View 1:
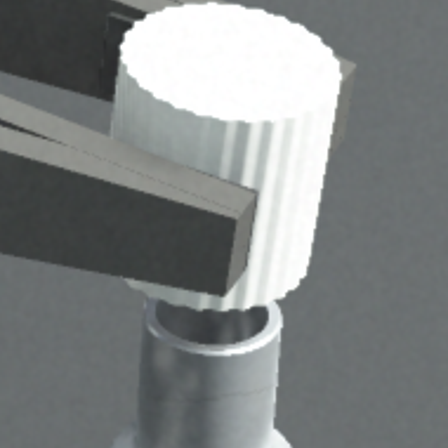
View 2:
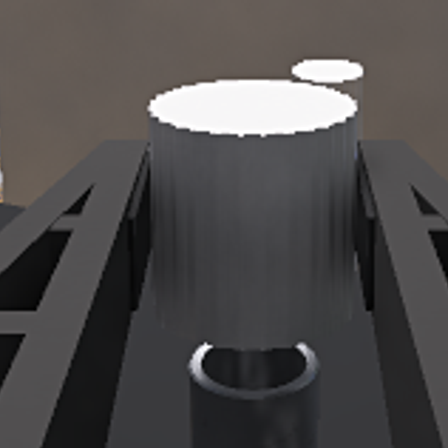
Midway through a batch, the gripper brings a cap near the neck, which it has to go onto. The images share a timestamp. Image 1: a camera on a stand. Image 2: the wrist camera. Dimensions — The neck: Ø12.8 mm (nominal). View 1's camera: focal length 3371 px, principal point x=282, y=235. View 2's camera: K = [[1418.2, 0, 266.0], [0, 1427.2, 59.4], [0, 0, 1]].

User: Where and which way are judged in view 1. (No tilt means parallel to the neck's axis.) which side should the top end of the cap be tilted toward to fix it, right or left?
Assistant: left
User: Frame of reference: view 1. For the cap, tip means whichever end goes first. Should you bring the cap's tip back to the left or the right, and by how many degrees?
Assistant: The right, 4.2°
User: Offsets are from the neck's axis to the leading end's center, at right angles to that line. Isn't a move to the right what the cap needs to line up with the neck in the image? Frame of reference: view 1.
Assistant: Yes
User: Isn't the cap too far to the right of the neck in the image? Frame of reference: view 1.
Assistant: No
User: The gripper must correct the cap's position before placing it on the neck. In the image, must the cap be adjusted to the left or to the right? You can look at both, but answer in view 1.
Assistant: To the right
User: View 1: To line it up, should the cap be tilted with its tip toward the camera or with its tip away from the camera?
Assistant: Tilt it 1.7° with its tip toward the camera.
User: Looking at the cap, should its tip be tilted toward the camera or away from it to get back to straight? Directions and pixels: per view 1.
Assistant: toward
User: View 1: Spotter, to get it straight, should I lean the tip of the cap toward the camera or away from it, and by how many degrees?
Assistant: Toward the camera, 1.7°
